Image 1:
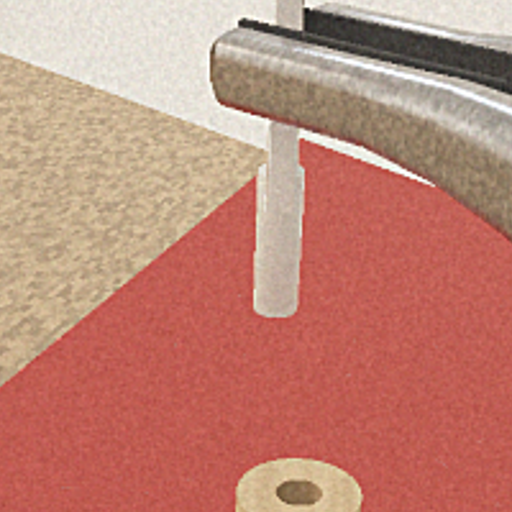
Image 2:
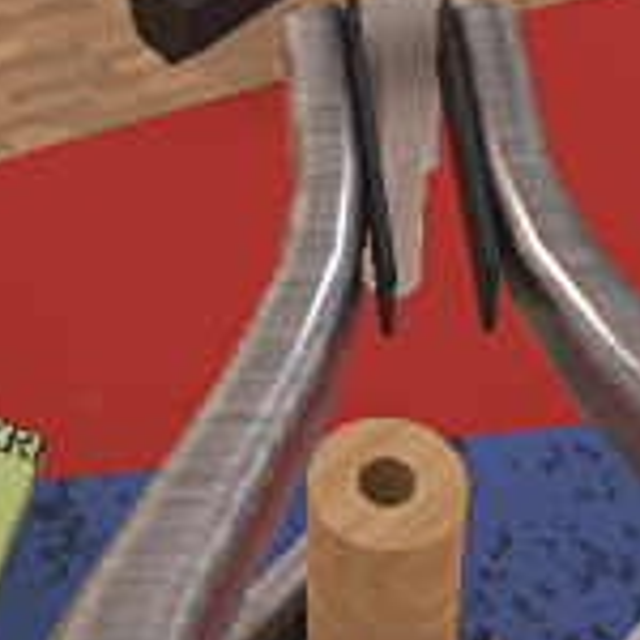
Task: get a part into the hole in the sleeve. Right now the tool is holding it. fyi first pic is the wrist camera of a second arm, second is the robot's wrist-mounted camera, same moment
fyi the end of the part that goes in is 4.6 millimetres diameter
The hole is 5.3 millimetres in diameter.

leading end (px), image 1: (275, 308)
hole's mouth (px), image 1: (299, 492)
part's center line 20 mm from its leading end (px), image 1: (283, 119)
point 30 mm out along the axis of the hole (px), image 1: (314, 242)
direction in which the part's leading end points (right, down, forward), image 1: [0.00, 0.82, 0.57]
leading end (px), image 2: (391, 277)
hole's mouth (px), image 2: (387, 481)
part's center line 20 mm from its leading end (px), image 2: (398, 103)
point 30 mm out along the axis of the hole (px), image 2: (396, 248)
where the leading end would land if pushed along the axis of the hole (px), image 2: (385, 435)
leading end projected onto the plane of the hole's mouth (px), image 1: (268, 474)

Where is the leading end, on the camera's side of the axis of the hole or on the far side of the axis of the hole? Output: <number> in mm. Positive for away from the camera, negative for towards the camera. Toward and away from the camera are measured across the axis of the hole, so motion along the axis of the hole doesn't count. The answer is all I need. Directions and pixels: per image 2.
5.0

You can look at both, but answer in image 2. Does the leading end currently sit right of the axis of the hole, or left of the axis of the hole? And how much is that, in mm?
0.3 mm left

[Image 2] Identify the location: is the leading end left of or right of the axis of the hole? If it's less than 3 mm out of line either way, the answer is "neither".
neither

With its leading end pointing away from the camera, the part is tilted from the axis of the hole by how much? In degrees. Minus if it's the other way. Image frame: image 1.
0
